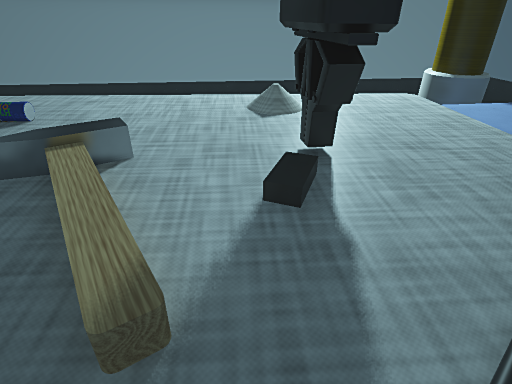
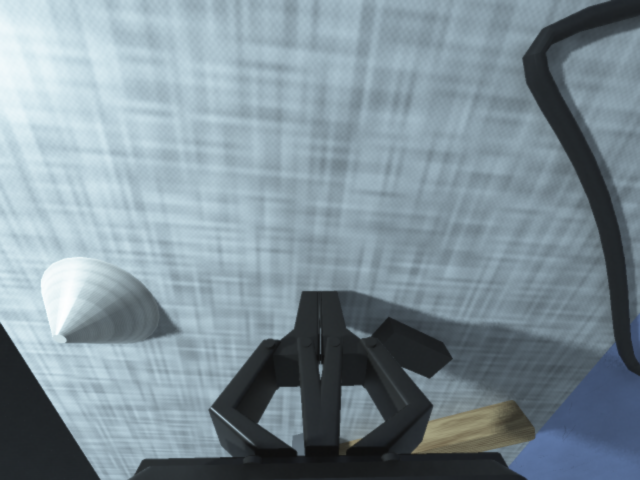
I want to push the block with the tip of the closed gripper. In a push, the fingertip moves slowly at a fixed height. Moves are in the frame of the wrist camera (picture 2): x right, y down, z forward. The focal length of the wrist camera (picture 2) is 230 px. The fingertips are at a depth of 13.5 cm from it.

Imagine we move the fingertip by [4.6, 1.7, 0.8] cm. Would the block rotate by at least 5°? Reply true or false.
true
